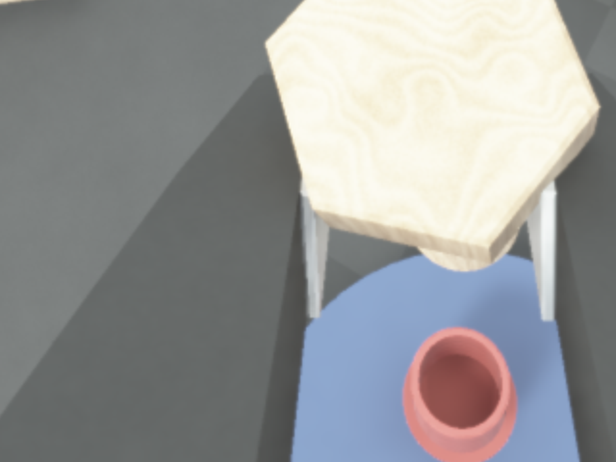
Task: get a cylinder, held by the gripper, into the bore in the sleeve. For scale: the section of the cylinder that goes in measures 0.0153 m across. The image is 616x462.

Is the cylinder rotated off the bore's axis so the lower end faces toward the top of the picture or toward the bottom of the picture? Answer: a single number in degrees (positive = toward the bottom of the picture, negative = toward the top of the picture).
-7.3
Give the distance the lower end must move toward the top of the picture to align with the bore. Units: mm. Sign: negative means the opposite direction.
-5
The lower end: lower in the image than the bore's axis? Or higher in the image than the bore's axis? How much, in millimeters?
5 mm higher
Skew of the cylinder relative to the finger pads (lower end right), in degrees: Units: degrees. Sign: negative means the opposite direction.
+3.8
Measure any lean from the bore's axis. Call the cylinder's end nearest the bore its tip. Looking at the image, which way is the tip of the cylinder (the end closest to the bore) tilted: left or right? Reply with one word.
right
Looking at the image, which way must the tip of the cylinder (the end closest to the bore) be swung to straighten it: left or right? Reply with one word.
left
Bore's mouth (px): (460, 381)
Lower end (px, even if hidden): (462, 208)
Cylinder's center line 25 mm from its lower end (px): (452, 170)
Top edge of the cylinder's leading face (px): (458, 155)
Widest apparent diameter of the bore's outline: 95 px
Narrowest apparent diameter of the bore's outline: 83 px
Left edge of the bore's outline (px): (418, 381)
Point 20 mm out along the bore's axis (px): (460, 358)
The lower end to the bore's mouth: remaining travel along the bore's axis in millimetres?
Can't tell exactly when looking along the axis: roughly 76 to 103 mm. A look from the side would settle it.
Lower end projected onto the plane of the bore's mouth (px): (459, 352)
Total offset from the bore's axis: 5 mm
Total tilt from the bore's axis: 8.1°
